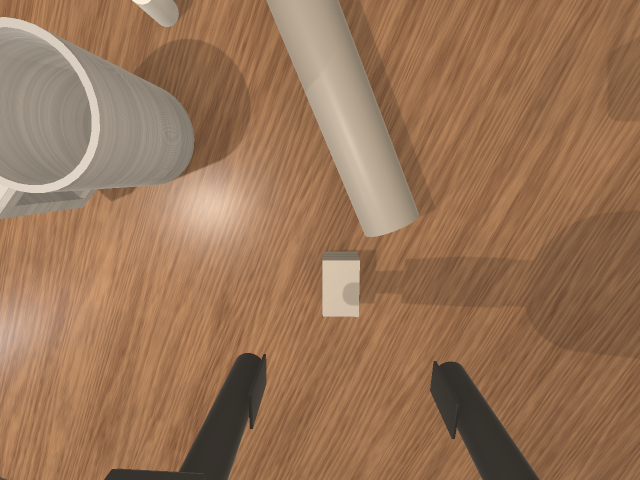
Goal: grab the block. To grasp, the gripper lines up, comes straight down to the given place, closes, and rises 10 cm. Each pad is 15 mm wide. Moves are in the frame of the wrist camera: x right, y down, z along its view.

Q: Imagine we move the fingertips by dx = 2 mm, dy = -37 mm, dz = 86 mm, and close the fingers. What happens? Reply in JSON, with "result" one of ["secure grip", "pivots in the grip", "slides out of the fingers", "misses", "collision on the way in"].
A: {"result": "secure grip"}

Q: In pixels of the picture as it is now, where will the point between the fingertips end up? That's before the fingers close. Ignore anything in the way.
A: (338, 267)

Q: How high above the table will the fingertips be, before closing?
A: 13 mm

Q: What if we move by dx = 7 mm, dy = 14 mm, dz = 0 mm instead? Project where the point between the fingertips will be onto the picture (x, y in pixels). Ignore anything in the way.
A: (364, 405)

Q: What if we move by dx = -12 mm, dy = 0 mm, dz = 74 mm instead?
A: (319, 323)

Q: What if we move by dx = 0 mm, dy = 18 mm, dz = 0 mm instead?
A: (348, 414)

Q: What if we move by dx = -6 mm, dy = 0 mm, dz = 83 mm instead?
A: (328, 319)
